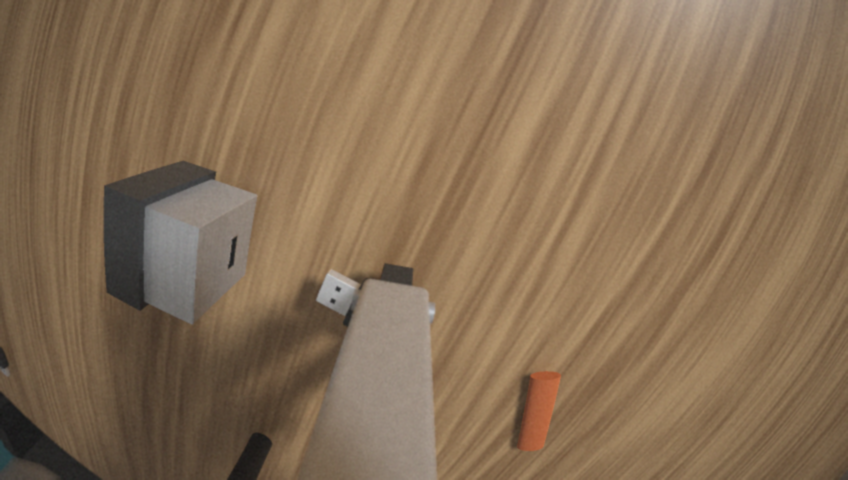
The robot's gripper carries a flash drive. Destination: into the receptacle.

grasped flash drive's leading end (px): [323, 284]
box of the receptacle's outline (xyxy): [227, 235, 237, 269]
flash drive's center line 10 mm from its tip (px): [348, 298]
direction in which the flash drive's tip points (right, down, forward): [-0.89, -0.46, -0.03]
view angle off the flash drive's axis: 83 degrees
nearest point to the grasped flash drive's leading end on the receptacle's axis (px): [322, 285]
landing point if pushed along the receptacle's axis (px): [233, 252]
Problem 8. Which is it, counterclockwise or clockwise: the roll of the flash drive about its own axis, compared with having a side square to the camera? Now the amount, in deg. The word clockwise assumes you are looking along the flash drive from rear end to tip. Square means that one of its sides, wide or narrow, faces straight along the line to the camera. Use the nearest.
counterclockwise, 32 degrees
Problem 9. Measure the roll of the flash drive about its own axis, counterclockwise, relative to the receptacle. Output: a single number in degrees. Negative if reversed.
0
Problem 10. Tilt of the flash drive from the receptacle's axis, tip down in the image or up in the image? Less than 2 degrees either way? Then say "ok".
up
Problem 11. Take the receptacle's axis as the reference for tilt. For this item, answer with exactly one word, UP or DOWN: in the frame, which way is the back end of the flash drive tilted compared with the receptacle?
DOWN
